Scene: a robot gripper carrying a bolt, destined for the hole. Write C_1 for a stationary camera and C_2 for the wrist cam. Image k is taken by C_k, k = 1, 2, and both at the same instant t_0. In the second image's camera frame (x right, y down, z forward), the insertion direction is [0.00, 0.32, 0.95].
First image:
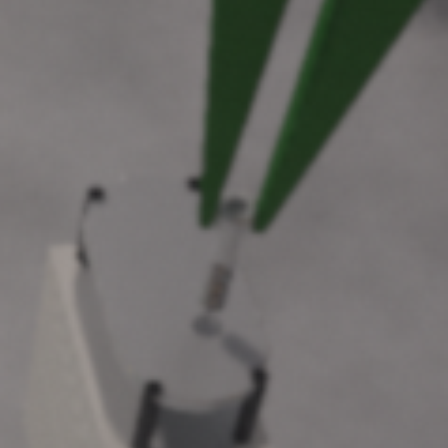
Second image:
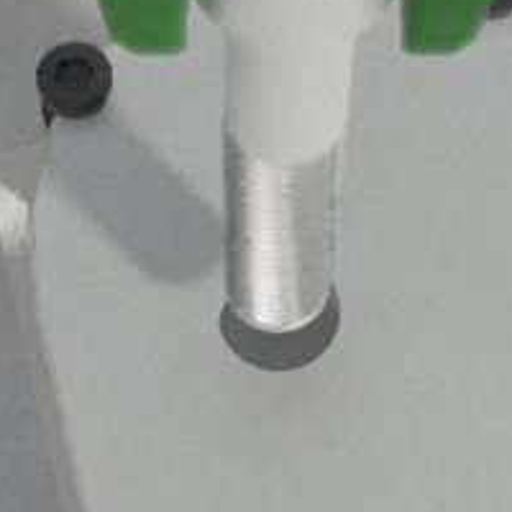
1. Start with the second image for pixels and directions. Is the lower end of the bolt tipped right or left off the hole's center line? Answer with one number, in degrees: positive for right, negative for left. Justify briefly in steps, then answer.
Lower end at (276, 284)
30 mm back along its center line: (289, 17)
If it were straight, that would be at (272, 84)
The difference has a component of 19.4 px right
At about 22.75 px/mm, that's 19.4 / 22.75 = 0.9 mm
Its top leans asin(0.9 / 30) = 2° that way, so its lower end points left
Answer: -2
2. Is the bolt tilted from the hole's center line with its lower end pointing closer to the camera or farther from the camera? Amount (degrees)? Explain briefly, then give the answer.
If it were straight, the bolt would be seen about 17° from end-on
It's seen about 23° from end-on
Its top leans 23 - 17 = 6° farther from the camera, so its lower end points closer to the camera
Answer: 6 degrees closer
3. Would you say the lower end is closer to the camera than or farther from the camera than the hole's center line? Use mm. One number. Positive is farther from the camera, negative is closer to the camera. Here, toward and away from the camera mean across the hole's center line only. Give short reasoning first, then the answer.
The second image: lower end at (276, 284), hole at (278, 311)
The first image: lower end at (212, 303), hole at (207, 326)
Let g be the gap along the axis, d the offset away from the second image's camera, and s the offset to the right in the second image
s ≈ -0.1 mm
In the second image it looks 1.5 mm out along the axis: 0.28 g + 0.96 d = 1.5
In the first image it looks 5.6 mm out along the axis: 0.63 g - 0.75 d - 0.17 s = 5.6
Solving: g = 8.0 mm, d = -0.8 mm
Answer: -0.8
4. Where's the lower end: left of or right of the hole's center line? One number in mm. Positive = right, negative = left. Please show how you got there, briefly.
Lower end at (276, 284), hole at (278, 311)
Gap along the axis ≈ 7.9 mm
Pushed straight in, it lands at (277, 323)
Its miss has a component of 1.3 px left
Scale that way ≈ 17.08 px/mm
Offset = 1.3 / 17.08 = 0.1 mm
Answer: -0.1
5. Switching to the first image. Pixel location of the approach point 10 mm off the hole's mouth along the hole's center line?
(214, 300)
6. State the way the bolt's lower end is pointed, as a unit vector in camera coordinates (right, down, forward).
[-0.01, 0.53, 0.85]
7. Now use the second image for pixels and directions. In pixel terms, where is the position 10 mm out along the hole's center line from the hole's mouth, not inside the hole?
(277, 260)
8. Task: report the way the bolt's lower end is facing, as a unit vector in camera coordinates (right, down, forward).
[-0.03, 0.42, 0.91]
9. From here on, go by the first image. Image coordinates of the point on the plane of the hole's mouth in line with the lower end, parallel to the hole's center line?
(207, 323)
